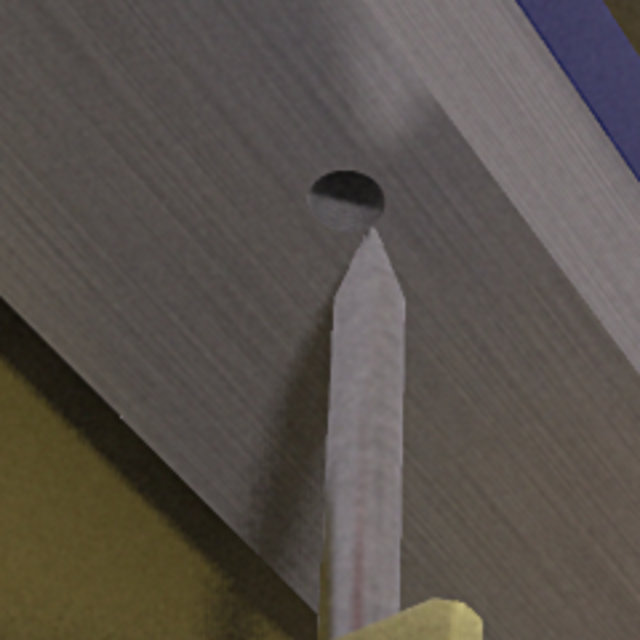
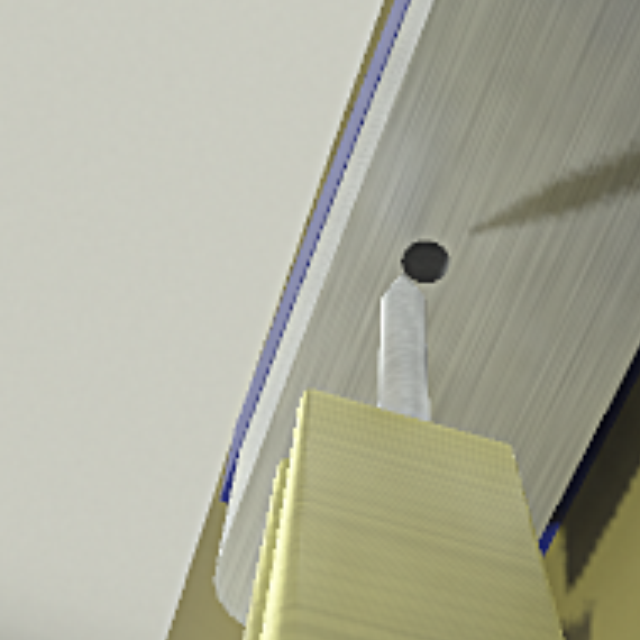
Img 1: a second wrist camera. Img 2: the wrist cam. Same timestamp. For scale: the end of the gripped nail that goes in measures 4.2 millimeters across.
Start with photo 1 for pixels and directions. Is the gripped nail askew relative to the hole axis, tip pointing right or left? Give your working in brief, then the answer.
Tip at (372, 232)
20 mm back along its center line: (363, 476)
If it were straight, that would be at (351, 462)
The difference has a component of 13.4 px right
At about 18.28 px/mm, that's 13.4 / 18.28 = 0.7 mm
Its back end leans asin(0.7 / 20) = 2° that way, so its tip points left
Answer: left

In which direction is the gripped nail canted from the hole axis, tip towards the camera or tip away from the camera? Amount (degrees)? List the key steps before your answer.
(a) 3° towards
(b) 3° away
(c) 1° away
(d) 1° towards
If it were straight, the gripped nail would be seen about 39° from end-on
It's seen about 42° from end-on
Its back end leans 42 - 39 = 3° away from the camera, so its tip points towards the camera
Answer: a

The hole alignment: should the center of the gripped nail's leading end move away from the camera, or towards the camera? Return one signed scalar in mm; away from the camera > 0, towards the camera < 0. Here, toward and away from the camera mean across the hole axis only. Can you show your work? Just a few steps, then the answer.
Photo 1: tip at (372, 232), hole at (346, 201)
Photo 2: tip at (403, 276), hole at (425, 262)
Let g be the gap along the axis, d the offset away from photo 1's camera, and s the offset to the right in photo 1
s ≈ 1.8 mm
In photo 1 it looks 1.7 mm out along the axis: 0.61 g + 0.79 d - 0.01 s = 1.7
In photo 2 it looks 1.5 mm out along the axis: 0.46 g - 0.48 d - 0.75 s = 1.5
Solving: g = 4.7 mm, d = -1.4 mm
Answer: 1.4
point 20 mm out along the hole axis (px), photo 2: (423, 364)
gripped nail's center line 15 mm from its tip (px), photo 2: (403, 346)
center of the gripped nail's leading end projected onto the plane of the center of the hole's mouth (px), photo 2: (404, 255)
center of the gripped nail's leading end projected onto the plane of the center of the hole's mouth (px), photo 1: (376, 186)
